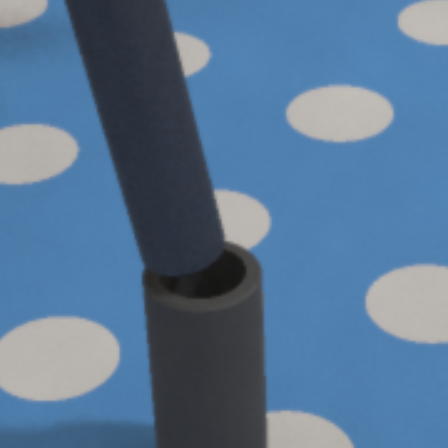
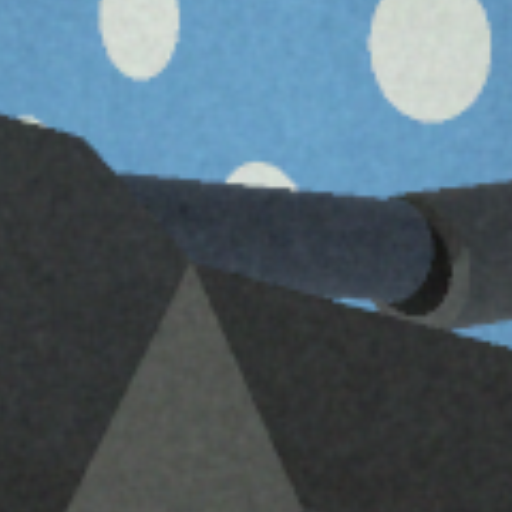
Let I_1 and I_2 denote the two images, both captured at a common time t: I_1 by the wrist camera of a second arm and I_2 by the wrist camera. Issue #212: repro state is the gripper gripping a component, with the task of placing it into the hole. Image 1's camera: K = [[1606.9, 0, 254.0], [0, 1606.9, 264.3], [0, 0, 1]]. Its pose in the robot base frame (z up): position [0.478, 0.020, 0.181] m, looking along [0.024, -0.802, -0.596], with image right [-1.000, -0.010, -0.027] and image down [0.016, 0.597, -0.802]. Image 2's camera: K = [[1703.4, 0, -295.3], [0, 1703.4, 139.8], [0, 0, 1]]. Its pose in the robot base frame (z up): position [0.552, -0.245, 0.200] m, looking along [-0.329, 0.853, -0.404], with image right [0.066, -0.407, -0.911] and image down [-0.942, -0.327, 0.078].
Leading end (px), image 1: [184, 254]
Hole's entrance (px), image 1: [202, 271]
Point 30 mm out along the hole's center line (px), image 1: [189, 47]
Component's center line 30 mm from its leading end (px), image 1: [125, 37]
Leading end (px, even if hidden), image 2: [399, 250]
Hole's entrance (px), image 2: [409, 264]
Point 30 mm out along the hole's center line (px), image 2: [169, 299]
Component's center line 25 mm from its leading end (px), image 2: [199, 234]
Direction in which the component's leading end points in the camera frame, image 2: [0.91, 0.09, 0.41]
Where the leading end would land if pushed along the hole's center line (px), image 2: [416, 248]
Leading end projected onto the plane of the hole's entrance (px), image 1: [185, 269]
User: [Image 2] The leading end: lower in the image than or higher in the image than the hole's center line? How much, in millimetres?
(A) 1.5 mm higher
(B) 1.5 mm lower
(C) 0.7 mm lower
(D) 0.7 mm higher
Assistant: A
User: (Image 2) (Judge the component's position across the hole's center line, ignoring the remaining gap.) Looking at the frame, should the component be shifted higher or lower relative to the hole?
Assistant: Lower
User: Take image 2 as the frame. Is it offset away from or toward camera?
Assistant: Toward
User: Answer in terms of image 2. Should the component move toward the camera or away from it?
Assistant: away
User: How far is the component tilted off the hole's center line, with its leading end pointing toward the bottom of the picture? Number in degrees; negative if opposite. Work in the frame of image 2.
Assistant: 9
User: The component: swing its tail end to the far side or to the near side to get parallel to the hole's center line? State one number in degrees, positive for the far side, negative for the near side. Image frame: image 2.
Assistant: 2
